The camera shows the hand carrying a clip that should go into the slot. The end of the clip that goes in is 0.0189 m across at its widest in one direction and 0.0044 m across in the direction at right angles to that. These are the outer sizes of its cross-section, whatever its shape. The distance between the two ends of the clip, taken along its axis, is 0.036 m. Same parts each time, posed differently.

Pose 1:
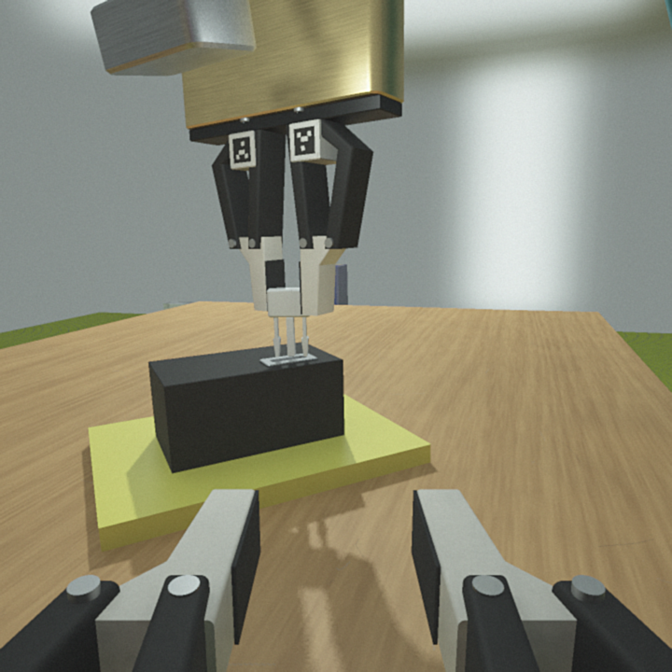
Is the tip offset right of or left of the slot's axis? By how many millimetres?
1.8 mm right

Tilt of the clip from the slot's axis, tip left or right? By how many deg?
0°

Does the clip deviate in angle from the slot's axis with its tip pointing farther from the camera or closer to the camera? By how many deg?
0°

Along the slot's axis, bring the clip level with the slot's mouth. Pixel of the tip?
[291, 359]

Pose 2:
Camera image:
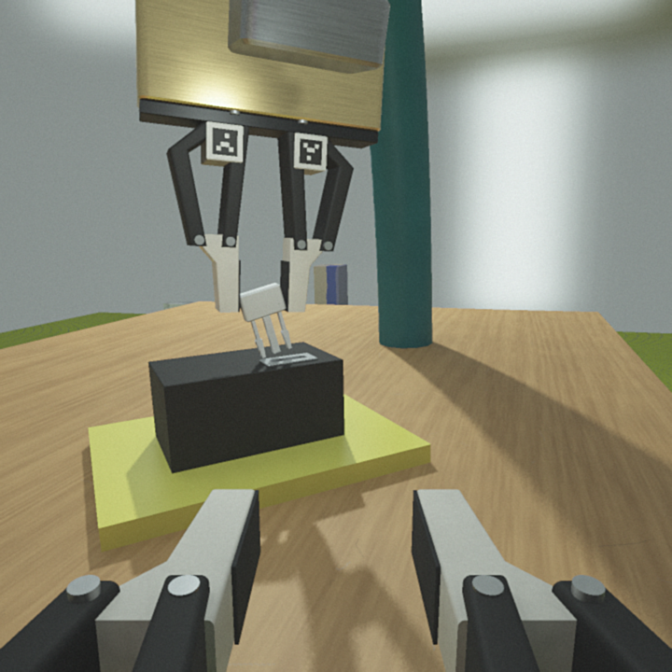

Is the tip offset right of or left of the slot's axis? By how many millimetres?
6.4 mm left

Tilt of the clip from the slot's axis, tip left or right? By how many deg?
13° right

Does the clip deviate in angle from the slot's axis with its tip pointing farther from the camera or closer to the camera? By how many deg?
5° farther

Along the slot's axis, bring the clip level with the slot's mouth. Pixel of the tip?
[276, 357]

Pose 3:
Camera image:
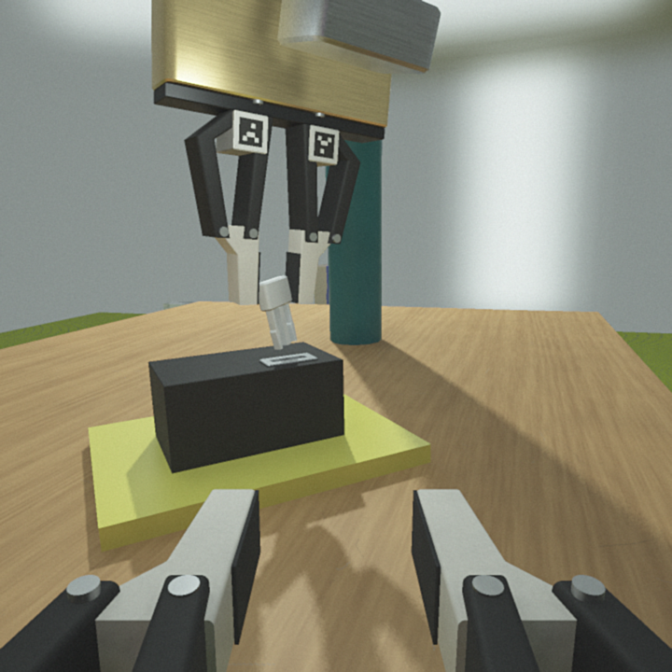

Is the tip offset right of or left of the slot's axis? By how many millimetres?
0.9 mm left

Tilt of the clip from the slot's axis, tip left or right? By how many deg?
10° right

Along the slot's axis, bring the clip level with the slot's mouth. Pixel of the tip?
[286, 357]
